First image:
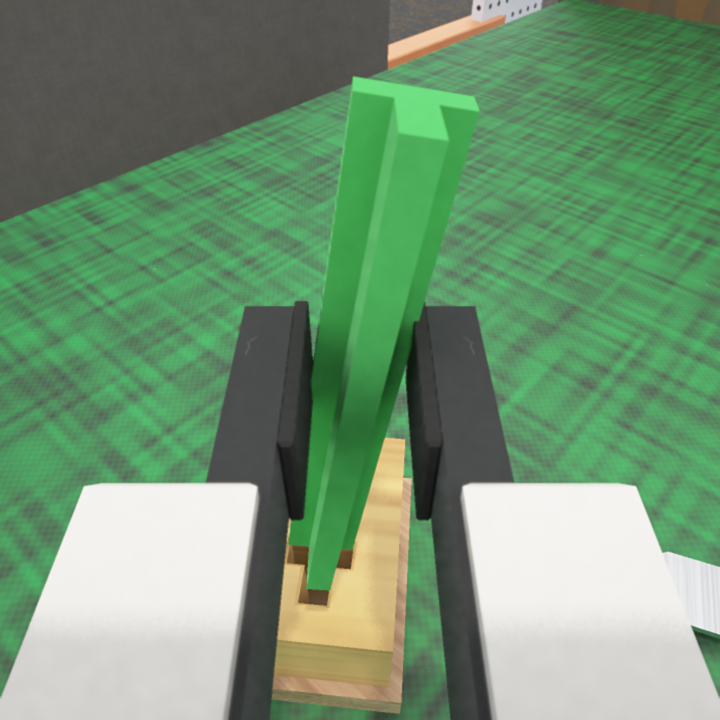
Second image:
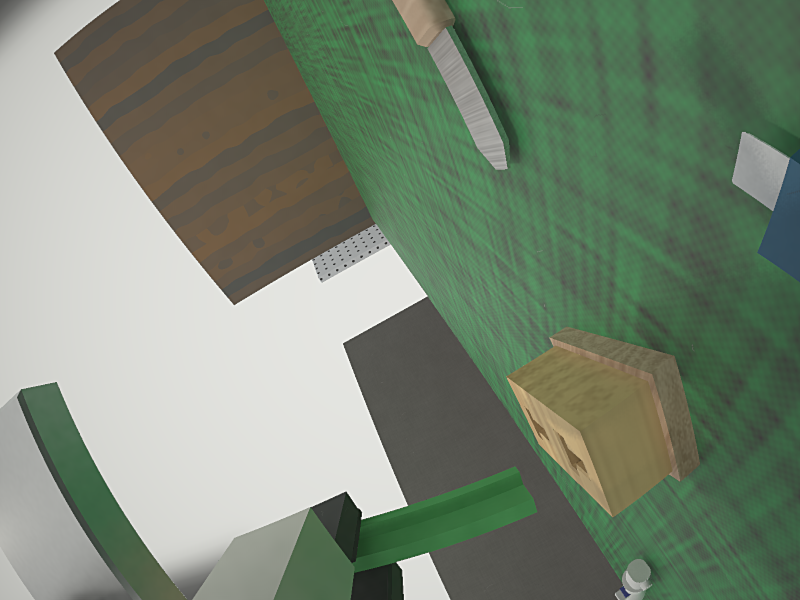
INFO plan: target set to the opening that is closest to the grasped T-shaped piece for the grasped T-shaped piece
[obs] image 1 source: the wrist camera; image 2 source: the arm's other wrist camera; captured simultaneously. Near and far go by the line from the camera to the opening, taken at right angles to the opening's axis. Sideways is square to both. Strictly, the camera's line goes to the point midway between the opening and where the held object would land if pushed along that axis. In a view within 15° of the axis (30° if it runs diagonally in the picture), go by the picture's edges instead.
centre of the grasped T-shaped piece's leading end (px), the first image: [319, 557]
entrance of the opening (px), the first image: [317, 570]
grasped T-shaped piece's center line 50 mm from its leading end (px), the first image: [359, 378]
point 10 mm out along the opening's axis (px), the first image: [315, 548]
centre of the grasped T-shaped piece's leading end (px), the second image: [527, 494]
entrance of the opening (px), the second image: [573, 459]
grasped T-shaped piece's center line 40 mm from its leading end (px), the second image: [385, 544]
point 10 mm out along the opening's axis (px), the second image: [543, 478]
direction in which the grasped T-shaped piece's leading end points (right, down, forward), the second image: [0.94, -0.34, 0.01]
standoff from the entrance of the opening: 16.5 mm
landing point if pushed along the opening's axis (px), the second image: [579, 461]
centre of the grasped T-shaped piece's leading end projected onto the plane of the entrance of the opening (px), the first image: [323, 595]
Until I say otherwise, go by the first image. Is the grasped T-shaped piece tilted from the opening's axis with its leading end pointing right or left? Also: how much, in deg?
left, 9°
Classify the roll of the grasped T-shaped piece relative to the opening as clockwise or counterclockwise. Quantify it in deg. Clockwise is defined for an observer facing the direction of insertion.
counterclockwise, 6°
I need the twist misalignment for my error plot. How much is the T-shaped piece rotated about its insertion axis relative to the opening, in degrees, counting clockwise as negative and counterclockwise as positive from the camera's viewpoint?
6°
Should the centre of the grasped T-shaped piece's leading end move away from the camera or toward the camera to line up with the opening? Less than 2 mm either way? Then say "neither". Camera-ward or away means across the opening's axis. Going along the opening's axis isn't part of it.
away
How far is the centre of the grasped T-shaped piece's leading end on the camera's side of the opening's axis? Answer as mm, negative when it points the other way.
5.7
